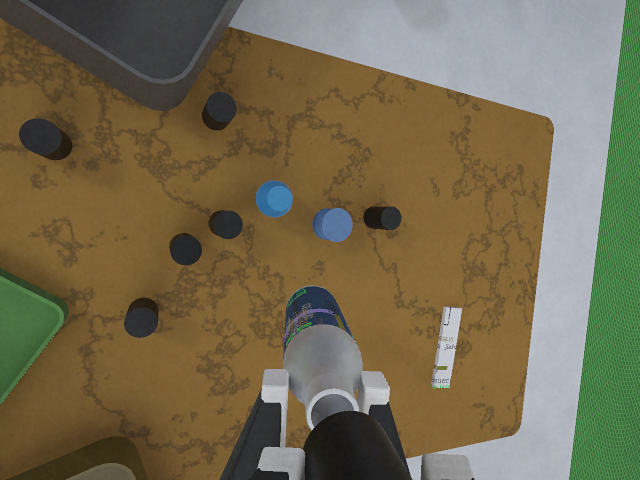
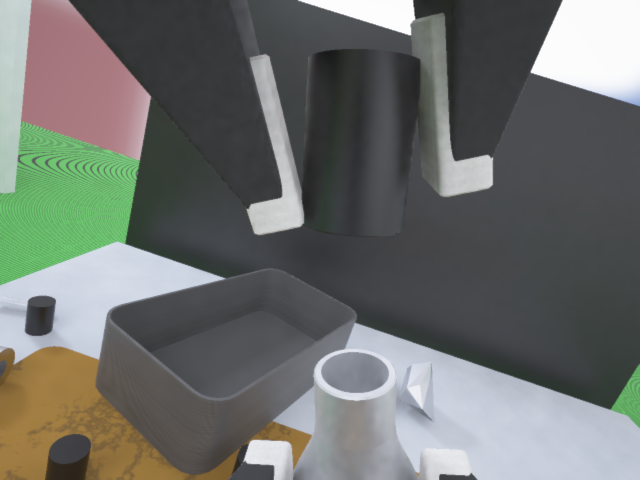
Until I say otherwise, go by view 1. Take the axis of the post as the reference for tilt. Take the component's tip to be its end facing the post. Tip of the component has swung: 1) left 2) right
1
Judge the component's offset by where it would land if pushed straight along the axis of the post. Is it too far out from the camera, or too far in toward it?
Too far in toward the camera, 7.8 mm.
